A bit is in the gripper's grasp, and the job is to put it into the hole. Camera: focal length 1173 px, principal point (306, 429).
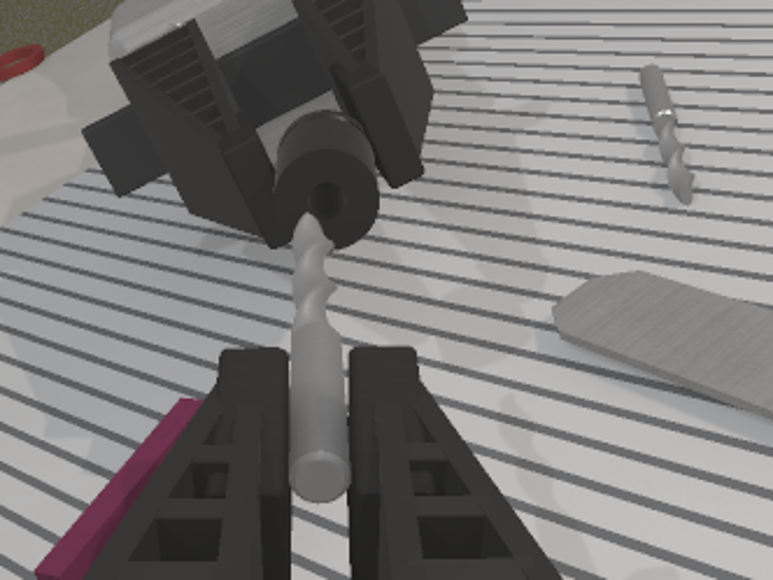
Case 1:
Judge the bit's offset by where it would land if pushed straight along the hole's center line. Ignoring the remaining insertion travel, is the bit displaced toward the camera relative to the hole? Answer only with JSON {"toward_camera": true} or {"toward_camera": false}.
{"toward_camera": true}
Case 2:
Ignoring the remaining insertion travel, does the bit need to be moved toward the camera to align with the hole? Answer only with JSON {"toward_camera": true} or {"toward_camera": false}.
{"toward_camera": false}
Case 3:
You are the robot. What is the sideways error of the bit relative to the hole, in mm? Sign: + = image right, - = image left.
-2.3 mm
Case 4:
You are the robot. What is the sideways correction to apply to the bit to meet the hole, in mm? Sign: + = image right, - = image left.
+2.3 mm
